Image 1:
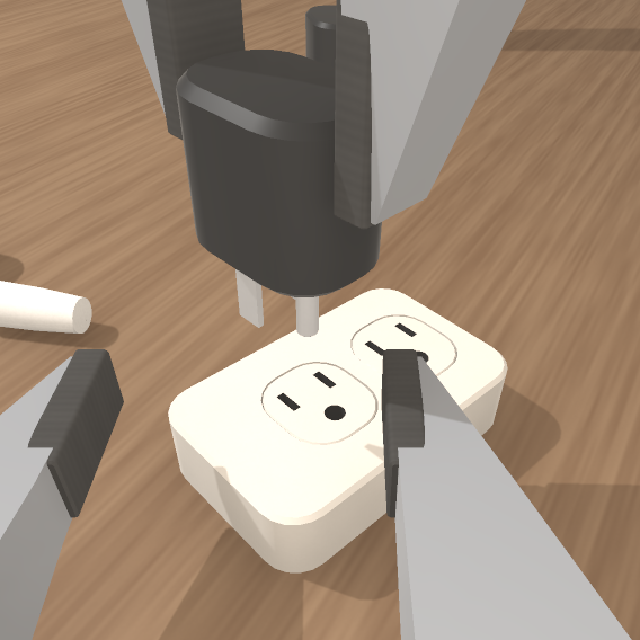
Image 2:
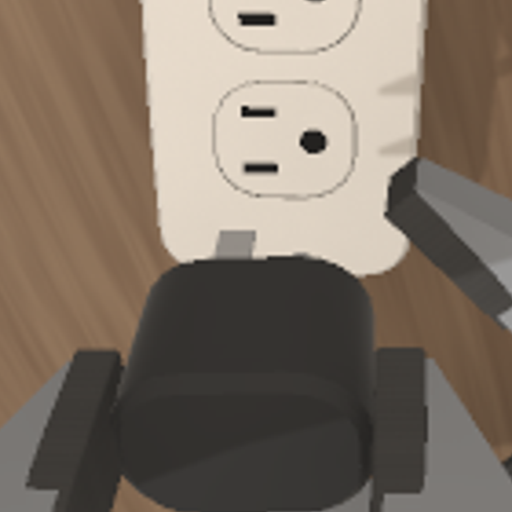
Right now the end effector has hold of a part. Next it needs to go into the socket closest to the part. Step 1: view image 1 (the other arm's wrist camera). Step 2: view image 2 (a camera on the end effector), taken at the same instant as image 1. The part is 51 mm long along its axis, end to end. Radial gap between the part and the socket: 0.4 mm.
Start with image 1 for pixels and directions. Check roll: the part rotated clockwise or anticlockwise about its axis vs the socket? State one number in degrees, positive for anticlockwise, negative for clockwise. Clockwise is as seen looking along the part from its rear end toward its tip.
+3
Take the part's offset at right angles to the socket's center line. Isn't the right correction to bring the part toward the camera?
No
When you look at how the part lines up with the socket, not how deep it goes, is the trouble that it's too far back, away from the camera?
No
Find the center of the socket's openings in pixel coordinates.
(319, 400)
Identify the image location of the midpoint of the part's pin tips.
(289, 319)
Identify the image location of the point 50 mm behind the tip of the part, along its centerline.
(282, 85)
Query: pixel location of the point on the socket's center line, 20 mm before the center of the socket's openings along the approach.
(319, 341)
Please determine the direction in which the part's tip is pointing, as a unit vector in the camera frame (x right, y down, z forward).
[-0.04, 0.72, 0.70]
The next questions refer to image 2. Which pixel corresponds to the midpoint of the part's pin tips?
(269, 262)
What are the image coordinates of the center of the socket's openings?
(284, 141)
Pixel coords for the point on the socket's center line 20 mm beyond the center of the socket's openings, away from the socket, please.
(274, 187)
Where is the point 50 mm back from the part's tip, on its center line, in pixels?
(240, 455)
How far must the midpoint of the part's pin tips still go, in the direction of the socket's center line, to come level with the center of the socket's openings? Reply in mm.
31.5 mm
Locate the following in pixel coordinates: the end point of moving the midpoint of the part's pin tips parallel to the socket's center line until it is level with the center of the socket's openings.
(285, 180)
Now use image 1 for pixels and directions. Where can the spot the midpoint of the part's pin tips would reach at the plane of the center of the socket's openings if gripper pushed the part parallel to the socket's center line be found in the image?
(292, 417)
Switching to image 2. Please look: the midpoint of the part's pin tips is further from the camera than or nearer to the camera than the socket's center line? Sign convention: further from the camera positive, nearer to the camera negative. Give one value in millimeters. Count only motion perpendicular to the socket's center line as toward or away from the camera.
+9.0
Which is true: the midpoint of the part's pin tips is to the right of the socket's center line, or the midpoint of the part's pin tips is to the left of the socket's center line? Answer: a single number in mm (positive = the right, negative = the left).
+1.8
